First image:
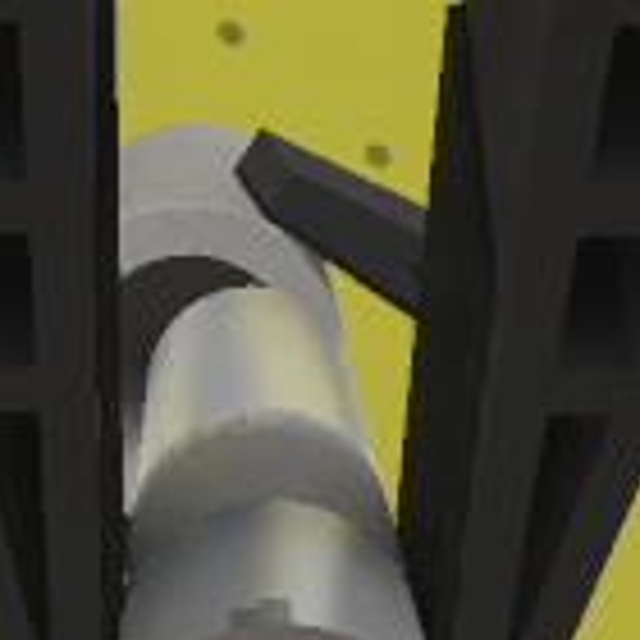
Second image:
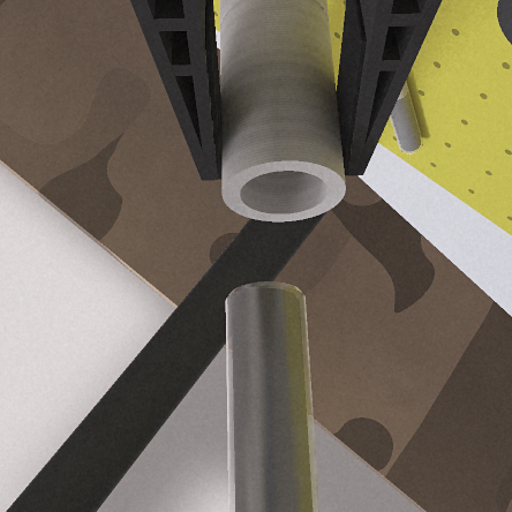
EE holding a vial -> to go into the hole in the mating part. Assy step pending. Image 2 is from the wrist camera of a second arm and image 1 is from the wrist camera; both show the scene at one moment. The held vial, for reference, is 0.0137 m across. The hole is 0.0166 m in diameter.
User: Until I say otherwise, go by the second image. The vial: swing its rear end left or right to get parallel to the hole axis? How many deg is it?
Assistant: 0 deg

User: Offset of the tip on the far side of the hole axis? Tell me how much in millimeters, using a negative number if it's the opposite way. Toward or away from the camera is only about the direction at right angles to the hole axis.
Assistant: -2.2

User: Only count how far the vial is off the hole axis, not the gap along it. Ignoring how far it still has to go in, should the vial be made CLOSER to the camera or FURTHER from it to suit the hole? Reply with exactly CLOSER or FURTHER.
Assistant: FURTHER

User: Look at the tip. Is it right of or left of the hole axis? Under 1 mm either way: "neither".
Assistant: Left
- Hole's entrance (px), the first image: (189, 371)
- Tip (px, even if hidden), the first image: (250, 390)
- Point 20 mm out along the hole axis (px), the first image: (188, 424)
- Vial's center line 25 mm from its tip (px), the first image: (256, 469)
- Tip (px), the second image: (265, 295)
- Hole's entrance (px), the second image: (284, 193)
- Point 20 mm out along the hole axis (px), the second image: (289, 293)
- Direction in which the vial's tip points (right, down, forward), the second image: [-0.05, -0.90, 0.44]
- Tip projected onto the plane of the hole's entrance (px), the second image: (261, 188)
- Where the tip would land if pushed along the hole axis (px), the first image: (246, 337)
